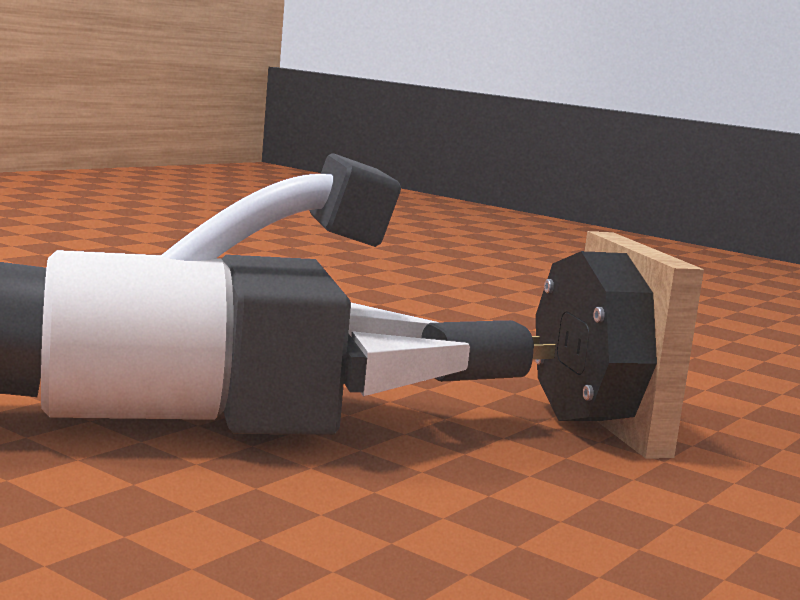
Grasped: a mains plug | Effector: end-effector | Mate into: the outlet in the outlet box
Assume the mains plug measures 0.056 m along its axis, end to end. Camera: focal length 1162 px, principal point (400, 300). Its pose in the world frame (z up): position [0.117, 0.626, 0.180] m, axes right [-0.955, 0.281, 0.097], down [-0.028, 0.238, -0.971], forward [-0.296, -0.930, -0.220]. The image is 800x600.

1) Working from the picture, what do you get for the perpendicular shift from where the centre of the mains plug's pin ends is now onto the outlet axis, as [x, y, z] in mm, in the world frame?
[0.0, 9.3, 4.7]
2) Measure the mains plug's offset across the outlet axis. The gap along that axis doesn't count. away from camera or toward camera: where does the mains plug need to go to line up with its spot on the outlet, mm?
toward camera, 10.2 mm
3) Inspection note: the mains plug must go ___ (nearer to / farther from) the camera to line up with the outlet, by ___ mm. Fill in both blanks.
Nearer to, 10.2 mm
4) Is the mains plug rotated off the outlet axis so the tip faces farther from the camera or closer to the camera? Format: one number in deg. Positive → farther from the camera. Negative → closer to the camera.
10
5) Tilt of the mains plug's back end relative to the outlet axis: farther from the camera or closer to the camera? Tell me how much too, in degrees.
10° closer
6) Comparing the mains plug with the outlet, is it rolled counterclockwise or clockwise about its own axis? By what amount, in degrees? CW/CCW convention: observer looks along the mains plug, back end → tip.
0°
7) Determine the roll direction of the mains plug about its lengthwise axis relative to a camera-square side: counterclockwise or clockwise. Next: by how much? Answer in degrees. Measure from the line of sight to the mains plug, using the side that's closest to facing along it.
17° clockwise
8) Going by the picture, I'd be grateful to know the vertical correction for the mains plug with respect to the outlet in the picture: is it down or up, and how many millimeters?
Up, 2.1 mm
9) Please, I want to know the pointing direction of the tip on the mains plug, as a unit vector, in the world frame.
[-0.98, -0.17, 0.00]
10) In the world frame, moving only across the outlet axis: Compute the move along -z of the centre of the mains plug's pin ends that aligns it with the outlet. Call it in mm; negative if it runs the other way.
-4.7
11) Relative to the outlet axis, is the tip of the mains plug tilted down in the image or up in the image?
up
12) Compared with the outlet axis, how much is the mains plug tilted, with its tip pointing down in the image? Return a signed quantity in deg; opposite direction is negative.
-3
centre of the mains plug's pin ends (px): (546, 347)
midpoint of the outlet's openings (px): (572, 342)
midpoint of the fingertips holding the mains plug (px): (457, 346)
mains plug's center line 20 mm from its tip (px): (508, 348)
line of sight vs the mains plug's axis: 56°
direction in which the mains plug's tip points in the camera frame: [0.89, -0.02, 0.45]
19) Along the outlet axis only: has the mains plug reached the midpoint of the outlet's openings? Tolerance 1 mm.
no
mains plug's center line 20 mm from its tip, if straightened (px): (504, 346)
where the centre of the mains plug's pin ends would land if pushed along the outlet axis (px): (562, 347)
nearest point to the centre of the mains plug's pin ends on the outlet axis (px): (556, 342)
